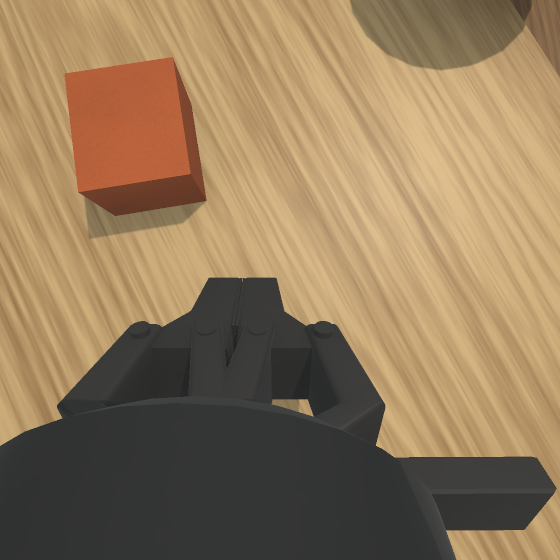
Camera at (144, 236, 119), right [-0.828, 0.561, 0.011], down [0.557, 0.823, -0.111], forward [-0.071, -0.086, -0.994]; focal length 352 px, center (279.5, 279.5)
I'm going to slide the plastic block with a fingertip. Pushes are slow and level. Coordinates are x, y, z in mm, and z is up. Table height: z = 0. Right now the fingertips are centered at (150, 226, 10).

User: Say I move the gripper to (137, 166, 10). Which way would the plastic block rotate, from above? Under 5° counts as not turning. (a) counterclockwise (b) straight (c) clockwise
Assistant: a
